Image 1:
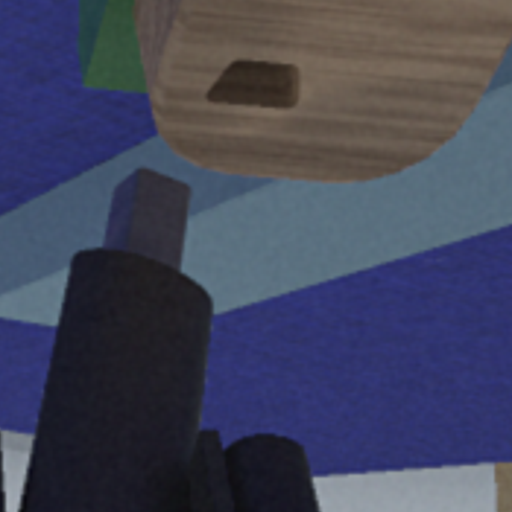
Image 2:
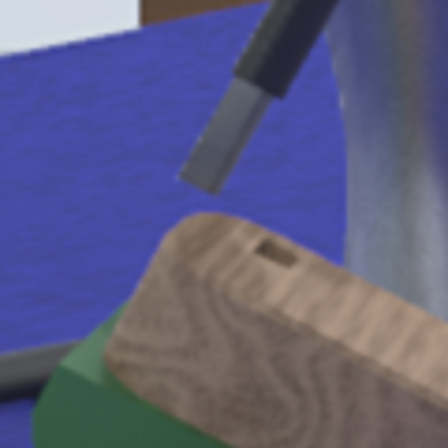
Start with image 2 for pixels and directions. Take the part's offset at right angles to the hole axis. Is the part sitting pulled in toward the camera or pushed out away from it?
Pushed out away from the camera, 8.1 mm.

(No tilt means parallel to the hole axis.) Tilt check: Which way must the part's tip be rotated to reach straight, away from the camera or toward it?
The tip must be rotated 13° away from the camera.

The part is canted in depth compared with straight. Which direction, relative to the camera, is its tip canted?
Toward the camera

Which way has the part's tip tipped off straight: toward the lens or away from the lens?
Toward the lens, by 13°.

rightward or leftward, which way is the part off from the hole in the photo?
leftward

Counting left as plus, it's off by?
13.5 mm

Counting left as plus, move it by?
-13.5 mm
